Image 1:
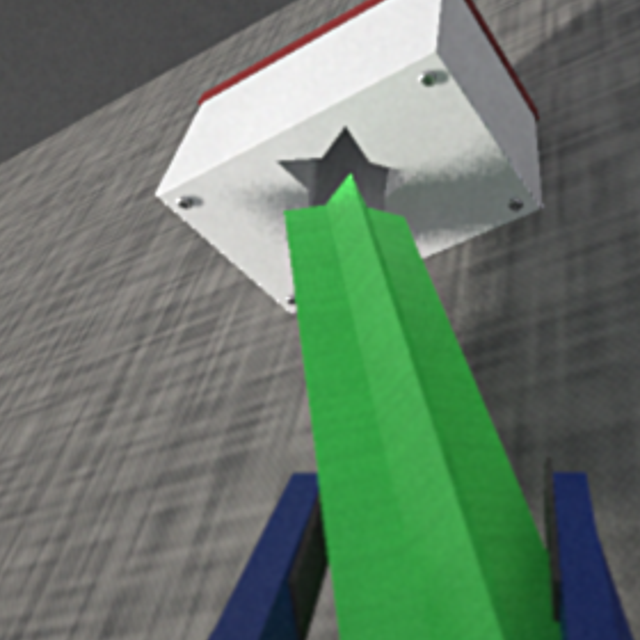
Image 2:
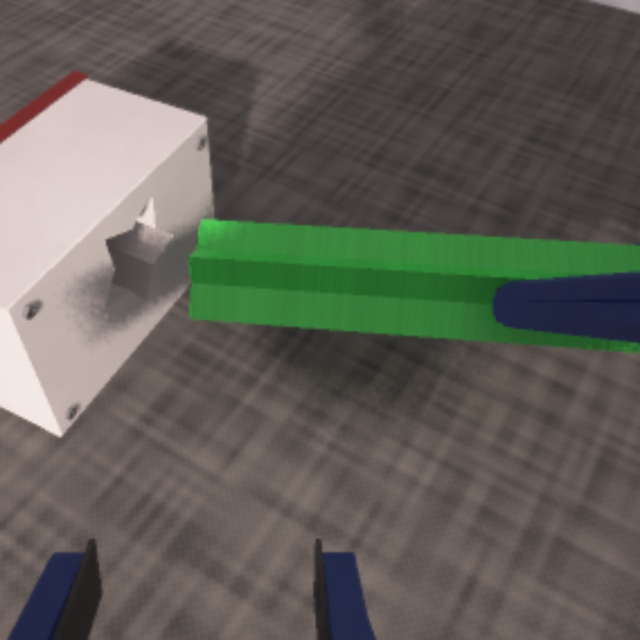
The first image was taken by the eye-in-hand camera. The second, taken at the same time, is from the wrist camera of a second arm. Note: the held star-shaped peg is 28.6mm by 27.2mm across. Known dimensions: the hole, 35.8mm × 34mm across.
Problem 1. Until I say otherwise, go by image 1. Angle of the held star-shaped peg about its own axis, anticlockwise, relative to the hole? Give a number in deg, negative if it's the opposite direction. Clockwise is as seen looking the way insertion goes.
-7
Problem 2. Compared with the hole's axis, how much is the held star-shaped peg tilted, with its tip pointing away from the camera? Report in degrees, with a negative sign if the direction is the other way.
17
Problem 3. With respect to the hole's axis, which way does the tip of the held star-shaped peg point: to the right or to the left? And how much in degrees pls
Left, 12°
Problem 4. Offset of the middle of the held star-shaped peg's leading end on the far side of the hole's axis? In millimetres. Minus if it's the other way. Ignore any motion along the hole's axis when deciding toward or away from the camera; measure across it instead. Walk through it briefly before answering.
Image 1: tip at [343, 229], hole at [346, 185]
Image 2: tip at [197, 273], hole at [137, 256]
Let g be the gap along the axis, d the offset away from image 1's camera, and s the offset to the right in image 1
s ≈ 1.5 mm
In image 1 it looks 10.7 mm out along the axis: 0.64 g + 0.77 d = 10.7
In image 2 it looks 17.1 mm out along the axis: 0.87 g + 0.05 d + 0.5 s = 17.1
Solving: g = 18.9 mm, d = -1.8 mm
Final answer: -1.8
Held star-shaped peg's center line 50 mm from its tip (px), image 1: [376, 354]
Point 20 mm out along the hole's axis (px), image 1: [335, 236]
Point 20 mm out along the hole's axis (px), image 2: [196, 280]
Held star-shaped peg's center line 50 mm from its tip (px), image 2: [376, 285]
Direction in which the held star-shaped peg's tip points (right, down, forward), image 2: [-0.99, -0.08, 0.12]
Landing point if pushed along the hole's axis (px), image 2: [142, 251]
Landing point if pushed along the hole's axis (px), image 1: [353, 181]
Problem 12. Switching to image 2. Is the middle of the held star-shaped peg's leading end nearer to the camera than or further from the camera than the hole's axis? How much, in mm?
Further, 1.4 mm
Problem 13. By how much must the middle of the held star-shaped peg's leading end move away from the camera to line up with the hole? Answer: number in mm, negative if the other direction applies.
-1.4
